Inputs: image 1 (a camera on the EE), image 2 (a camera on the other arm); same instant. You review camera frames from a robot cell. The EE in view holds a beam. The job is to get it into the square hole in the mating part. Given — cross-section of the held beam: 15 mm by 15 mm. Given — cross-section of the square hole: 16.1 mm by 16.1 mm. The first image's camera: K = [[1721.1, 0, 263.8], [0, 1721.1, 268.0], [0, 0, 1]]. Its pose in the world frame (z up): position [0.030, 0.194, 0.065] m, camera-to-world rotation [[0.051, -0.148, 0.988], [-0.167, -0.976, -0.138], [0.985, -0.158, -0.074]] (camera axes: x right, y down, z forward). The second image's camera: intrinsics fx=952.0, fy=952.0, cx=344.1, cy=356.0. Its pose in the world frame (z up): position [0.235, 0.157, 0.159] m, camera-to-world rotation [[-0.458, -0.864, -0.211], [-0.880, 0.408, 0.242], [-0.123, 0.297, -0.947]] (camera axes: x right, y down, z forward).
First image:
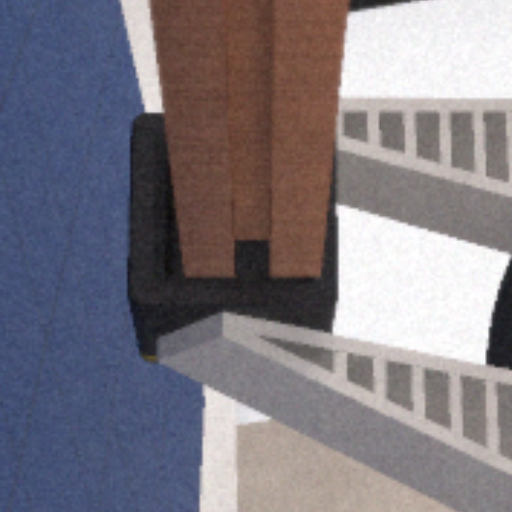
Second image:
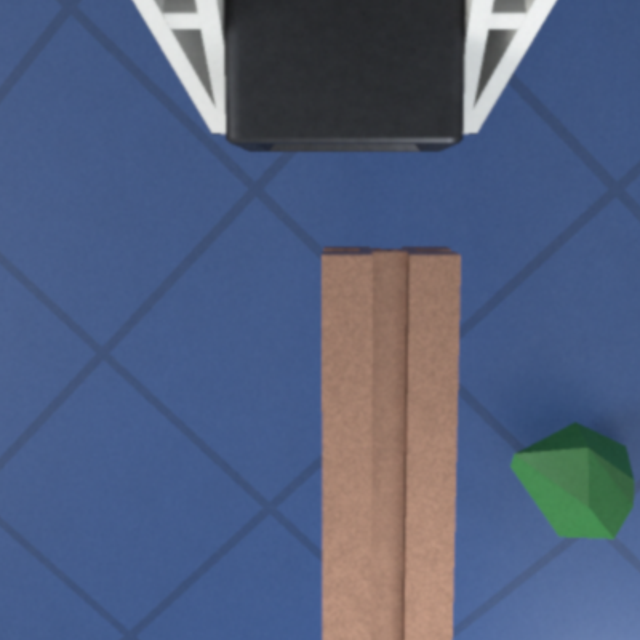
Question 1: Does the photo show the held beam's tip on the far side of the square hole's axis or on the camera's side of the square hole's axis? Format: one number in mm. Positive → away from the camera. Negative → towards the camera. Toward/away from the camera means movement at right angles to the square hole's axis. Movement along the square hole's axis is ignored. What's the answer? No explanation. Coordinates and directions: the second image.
-2.1
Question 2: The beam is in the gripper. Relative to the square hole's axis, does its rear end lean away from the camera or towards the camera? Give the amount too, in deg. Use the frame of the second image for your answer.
0°
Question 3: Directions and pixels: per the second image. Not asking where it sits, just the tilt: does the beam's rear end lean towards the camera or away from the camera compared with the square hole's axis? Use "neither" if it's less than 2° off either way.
neither
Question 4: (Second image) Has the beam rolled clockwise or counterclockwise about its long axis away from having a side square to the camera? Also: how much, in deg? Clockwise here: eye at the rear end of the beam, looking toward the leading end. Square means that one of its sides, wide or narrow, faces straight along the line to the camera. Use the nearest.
3° clockwise
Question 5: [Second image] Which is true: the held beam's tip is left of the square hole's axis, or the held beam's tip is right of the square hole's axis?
right
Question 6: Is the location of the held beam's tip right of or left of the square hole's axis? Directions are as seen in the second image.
right
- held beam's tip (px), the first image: [252, 212]
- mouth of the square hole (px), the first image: [233, 207]
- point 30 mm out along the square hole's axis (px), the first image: [231, 103]
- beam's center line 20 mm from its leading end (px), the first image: [251, 142]
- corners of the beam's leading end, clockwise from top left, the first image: [186, 150], [319, 150], [320, 276], [184, 276]
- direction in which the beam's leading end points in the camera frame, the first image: [0.00, 0.32, 0.95]
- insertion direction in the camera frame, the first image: [-0.01, 0.32, 0.95]
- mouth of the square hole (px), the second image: [344, 147]
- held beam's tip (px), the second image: [388, 250]
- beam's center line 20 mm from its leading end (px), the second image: [386, 419]
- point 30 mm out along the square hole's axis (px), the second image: [344, 401]
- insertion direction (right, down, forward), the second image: [0.00, -0.99, -0.17]
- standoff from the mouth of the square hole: 11.6 mm
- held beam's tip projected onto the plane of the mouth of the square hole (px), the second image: [388, 147]
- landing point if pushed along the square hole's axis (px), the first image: [252, 247]
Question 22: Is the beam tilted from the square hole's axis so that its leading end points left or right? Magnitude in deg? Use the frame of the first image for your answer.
0°
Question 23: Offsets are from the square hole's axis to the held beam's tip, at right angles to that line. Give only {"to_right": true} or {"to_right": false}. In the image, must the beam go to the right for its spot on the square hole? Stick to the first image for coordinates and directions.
{"to_right": false}
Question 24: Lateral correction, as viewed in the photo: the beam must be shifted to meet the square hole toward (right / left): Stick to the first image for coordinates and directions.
Left
